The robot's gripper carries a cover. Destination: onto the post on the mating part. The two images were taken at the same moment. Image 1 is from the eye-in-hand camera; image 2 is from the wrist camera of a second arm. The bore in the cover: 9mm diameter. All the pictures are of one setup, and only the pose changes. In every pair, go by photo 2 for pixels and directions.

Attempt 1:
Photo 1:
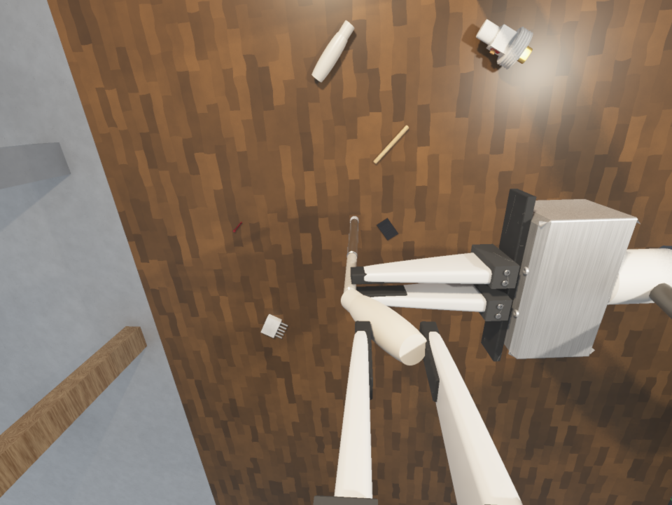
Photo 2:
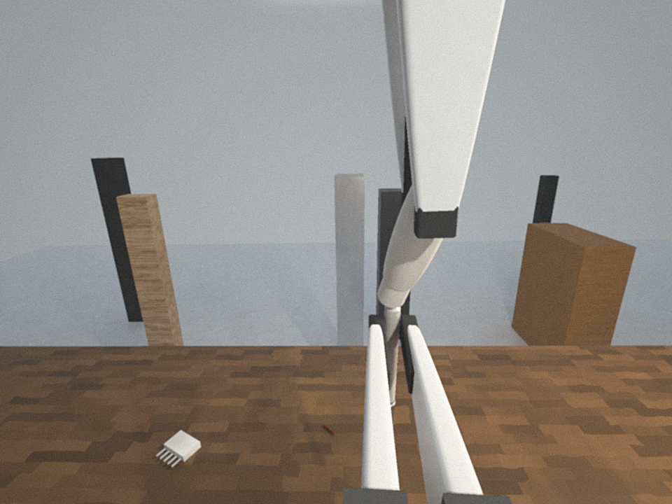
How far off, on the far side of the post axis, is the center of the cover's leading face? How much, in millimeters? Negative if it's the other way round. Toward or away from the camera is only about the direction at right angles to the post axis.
-1.0
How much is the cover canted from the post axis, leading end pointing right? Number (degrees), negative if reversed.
-12
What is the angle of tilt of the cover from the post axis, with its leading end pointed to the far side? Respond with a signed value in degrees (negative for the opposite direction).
25
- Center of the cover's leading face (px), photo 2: [390, 296]
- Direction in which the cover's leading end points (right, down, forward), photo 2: [-0.13, 0.68, 0.72]

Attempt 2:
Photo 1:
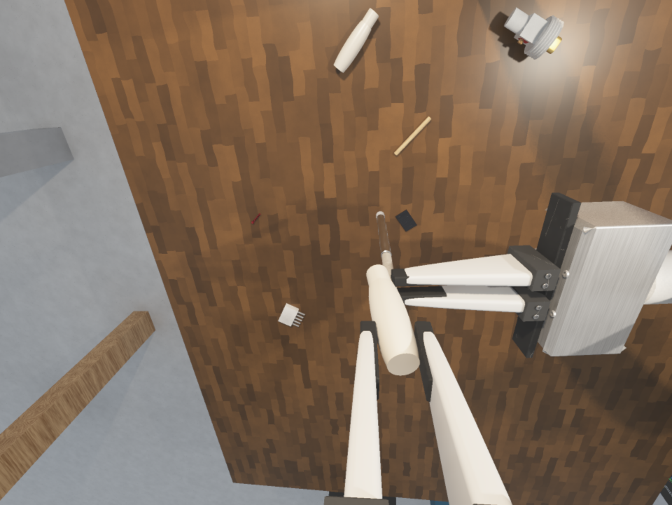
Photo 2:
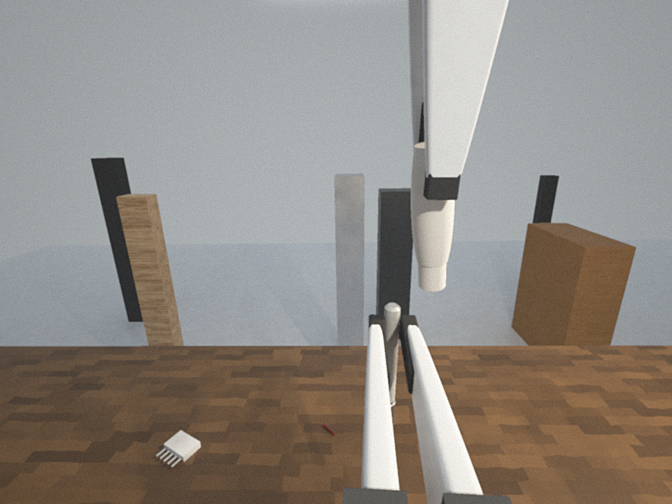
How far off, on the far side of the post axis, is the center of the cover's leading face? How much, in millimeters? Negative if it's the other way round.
15.7
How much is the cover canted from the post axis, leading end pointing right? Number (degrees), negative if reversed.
5
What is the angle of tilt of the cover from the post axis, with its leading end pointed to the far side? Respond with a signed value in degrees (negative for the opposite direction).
9
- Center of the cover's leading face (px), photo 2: [431, 284]
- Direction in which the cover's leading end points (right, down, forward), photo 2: [0.13, 0.88, 0.46]

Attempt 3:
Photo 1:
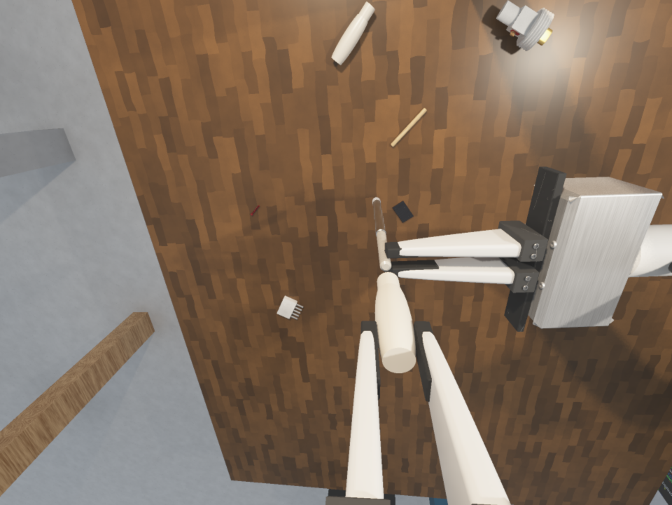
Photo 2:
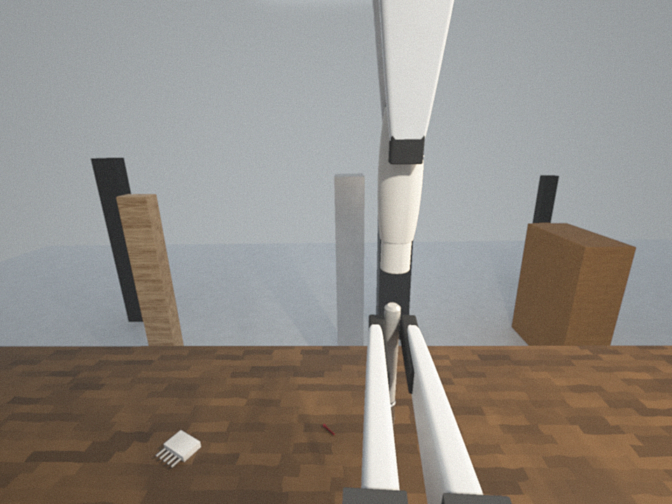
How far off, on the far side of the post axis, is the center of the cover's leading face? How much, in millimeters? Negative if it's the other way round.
0.0
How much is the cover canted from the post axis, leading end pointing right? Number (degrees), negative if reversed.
0
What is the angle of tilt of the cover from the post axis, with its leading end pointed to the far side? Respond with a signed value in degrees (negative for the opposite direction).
0
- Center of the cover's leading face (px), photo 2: [394, 268]
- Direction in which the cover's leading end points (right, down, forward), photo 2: [0.01, 0.94, 0.35]

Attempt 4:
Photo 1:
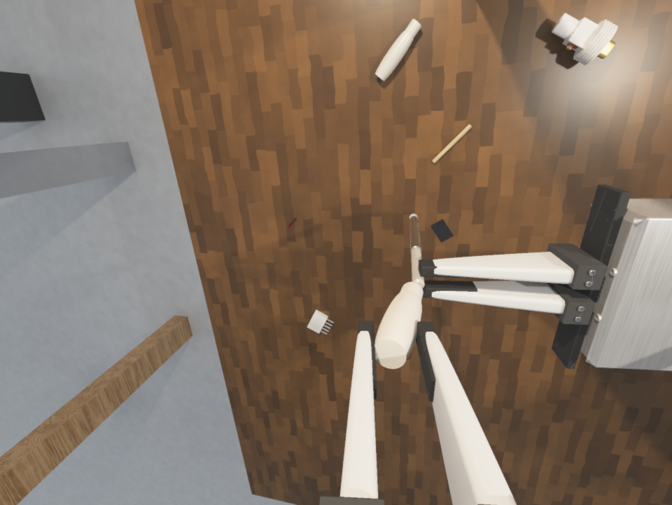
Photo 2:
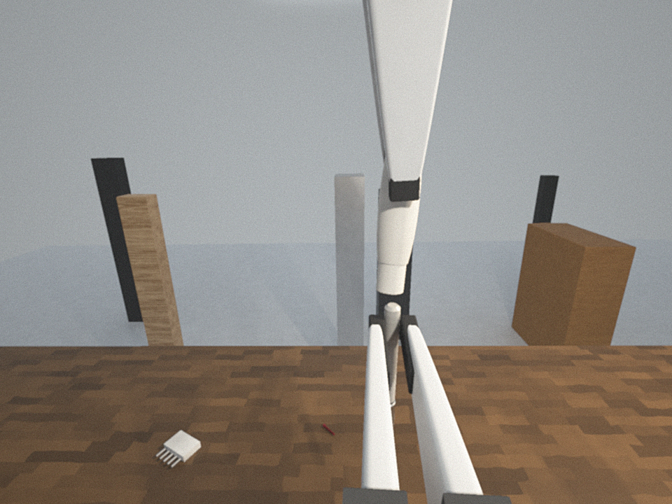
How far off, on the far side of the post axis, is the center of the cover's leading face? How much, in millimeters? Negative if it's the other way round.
4.0
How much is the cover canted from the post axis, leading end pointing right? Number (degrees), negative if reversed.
-3
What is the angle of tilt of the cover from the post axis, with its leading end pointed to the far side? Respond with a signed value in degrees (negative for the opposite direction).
-10
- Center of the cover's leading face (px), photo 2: [389, 290]
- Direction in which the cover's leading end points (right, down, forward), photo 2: [-0.07, 0.98, 0.20]

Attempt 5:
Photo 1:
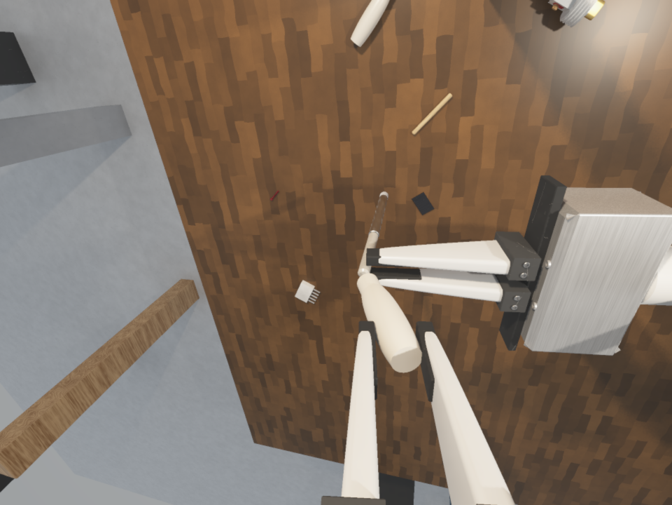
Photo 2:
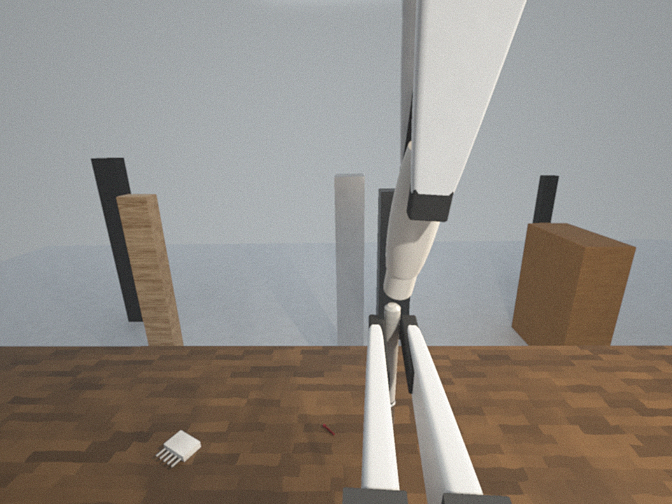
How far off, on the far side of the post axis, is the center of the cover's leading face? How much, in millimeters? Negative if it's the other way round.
-4.4
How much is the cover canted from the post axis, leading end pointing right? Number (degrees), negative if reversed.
-6
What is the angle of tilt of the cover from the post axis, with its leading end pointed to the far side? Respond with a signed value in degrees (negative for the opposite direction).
21
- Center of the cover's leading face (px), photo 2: [397, 289]
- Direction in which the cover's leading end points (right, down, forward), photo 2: [-0.03, 0.74, 0.68]
